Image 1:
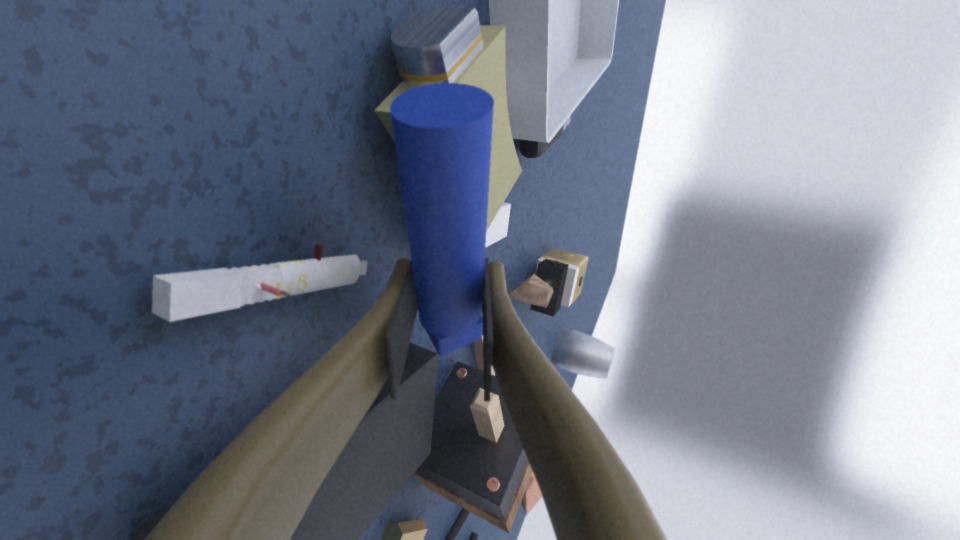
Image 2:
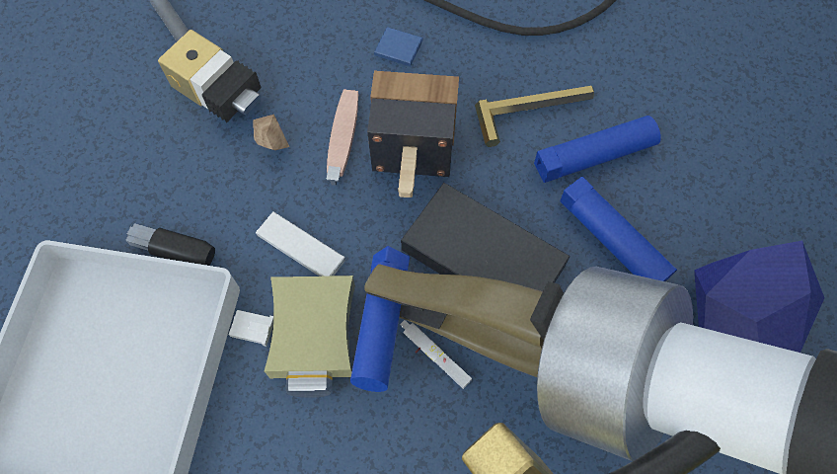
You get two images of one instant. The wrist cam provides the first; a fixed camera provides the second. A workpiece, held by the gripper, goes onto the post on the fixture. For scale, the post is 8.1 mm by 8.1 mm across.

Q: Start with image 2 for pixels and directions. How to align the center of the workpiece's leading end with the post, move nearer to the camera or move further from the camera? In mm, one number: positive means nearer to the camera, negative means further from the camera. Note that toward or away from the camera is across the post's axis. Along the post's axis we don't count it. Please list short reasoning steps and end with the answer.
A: Image 2: leading end at (391,255), post at (405,195)
Image 1: leading end at (451,329), post at (483,399)
Let g be the gap along the axis, d the offset away from image 2's camera, and s the offset to the right in image 2
s ≈ -4.0 mm
In image 2 it looks 34.6 mm out along the axis: 0.89 g + 0.46 d = 34.6
In image 1 it looks -4.6 mm across the axis (right is positive): -0.72 d - 0.69 s = -4.6
Solving: g = 33.6 mm, d = 10.2 mm
Answer: 10.2

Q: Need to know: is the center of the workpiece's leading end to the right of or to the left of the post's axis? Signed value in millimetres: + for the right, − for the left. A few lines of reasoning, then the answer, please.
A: Leading end at (391,255), post at (405,195)
Gap along the axis ≈ 33.7 mm
Pushed straight on, it lands at (397,202)
Its miss has a component of 7.0 px to the left
Scale that way ≈ 1.74 px/mm
Offset = 7.0 / 1.74 = 4.0 mm
Answer: -4.0

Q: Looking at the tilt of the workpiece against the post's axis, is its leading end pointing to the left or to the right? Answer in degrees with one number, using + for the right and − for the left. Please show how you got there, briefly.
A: Leading end at (391,255)
50 mm back along its center line: (377,336)
If it were straight, that would be at (381,342)
The difference has a component of 4.9 px to the left
At about 1.89 px/mm, that's 4.9 / 1.89 = 2.6 mm
Its tail end leans asin(2.6 / 50) = 3° that way, so its leading end points to the right
Answer: 3

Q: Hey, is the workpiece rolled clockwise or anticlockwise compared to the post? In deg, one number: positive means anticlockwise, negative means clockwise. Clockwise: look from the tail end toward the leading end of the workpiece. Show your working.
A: Across its leading end, its midline runs from (380,250) to (402,261)
Matched to the post, that would run from (377,254) to (405,257)
So it's rolled about 36° clockwise
Answer: -36

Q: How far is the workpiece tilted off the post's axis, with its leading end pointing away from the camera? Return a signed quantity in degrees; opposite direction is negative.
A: 8

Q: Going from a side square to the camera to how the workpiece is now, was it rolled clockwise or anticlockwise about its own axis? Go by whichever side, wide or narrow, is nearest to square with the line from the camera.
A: clockwise

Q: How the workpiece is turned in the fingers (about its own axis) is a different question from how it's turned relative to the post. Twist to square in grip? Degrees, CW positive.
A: +28°
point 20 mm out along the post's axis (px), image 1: (476,372)
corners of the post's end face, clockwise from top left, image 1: (480,390), (493,395), (487,408), (474,402)
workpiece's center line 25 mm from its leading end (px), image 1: (449,280)
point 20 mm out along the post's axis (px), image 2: (401,227)
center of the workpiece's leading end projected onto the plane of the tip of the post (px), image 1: (466,379)

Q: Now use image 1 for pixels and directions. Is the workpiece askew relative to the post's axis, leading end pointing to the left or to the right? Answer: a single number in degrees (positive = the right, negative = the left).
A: -8

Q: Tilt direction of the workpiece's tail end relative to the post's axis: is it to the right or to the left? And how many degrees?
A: right, 8 deg
